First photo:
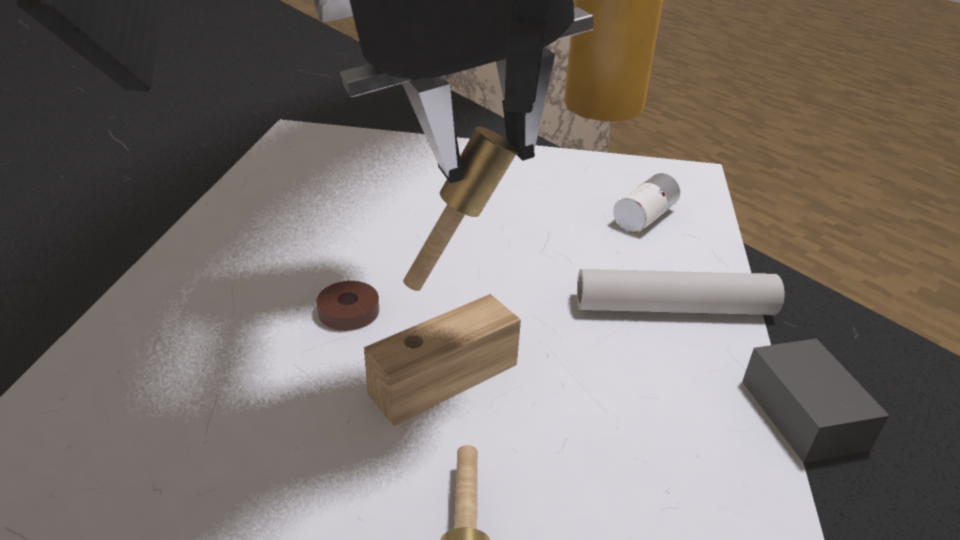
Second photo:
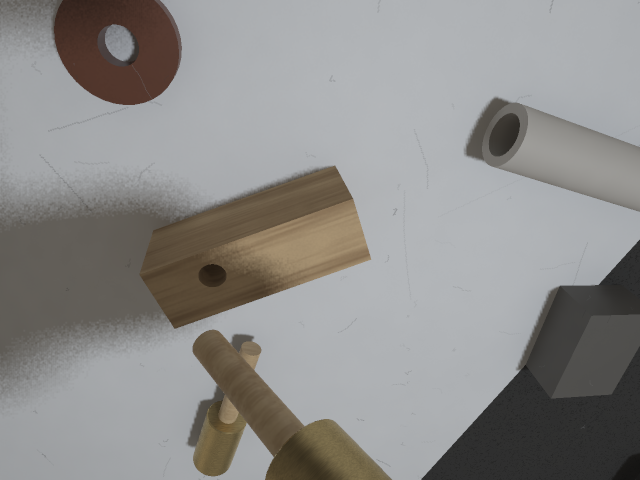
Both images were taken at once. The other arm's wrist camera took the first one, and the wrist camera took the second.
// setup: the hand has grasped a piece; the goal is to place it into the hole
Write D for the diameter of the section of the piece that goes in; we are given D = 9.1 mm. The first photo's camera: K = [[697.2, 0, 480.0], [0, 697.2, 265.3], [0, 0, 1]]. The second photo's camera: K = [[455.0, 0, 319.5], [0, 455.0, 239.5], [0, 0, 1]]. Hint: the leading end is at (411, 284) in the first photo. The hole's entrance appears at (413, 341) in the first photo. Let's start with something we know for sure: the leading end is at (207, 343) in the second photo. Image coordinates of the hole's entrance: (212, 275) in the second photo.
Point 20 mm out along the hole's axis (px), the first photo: (412, 309)
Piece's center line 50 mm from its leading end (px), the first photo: (465, 193)
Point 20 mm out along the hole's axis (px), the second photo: (209, 312)
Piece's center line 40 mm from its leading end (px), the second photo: (291, 443)
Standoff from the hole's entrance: 34 mm
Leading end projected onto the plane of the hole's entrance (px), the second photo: (212, 275)
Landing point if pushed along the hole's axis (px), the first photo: (413, 341)

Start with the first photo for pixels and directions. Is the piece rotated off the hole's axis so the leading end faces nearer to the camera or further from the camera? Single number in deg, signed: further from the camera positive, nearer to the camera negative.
-7

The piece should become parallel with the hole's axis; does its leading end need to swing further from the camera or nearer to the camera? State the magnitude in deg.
Further, 7°

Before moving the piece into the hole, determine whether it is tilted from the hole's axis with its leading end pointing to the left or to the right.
Left

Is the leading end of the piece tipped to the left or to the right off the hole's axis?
Left
